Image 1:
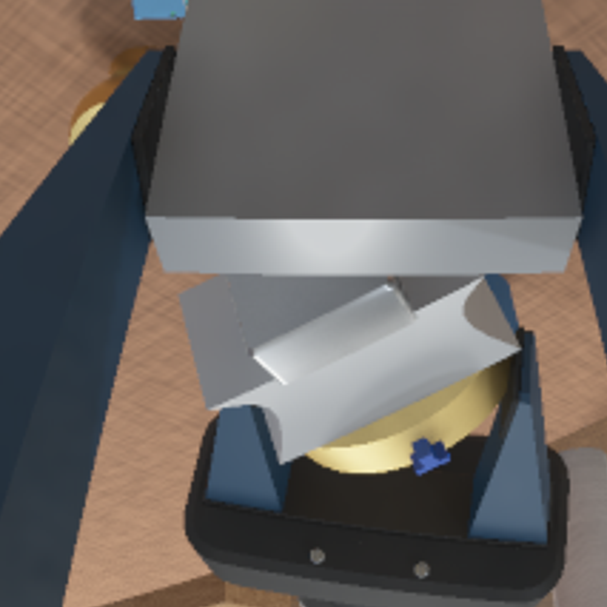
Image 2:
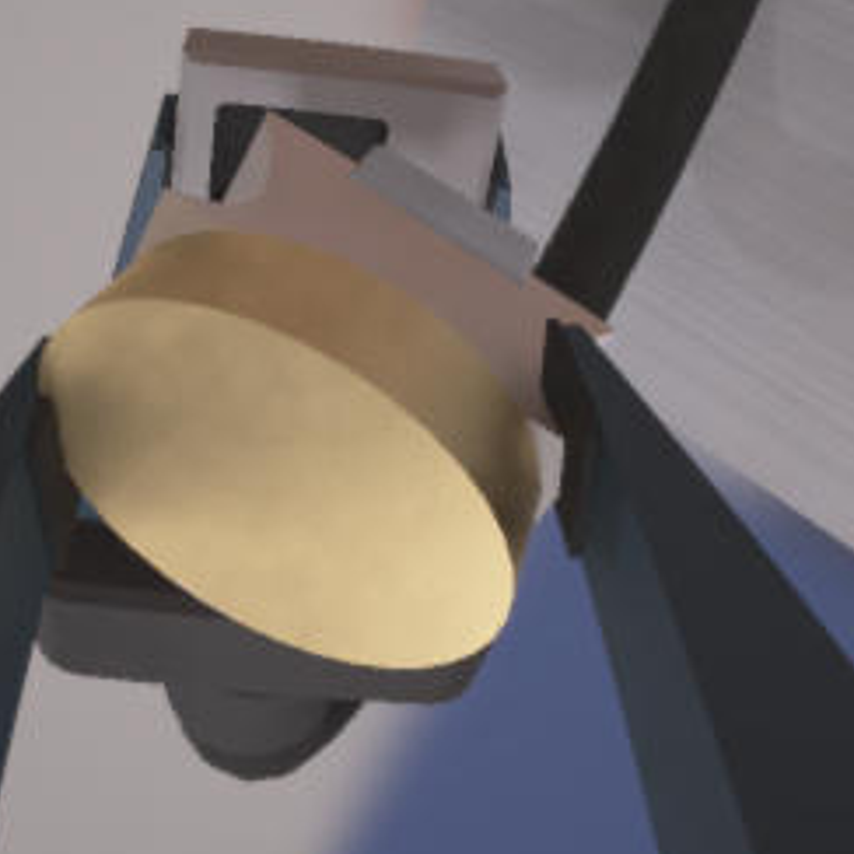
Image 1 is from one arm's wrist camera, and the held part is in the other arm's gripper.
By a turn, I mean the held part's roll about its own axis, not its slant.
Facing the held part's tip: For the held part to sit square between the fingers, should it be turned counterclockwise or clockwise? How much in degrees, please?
clockwise, 28 degrees
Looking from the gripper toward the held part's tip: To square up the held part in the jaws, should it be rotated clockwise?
no
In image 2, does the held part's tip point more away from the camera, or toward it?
away
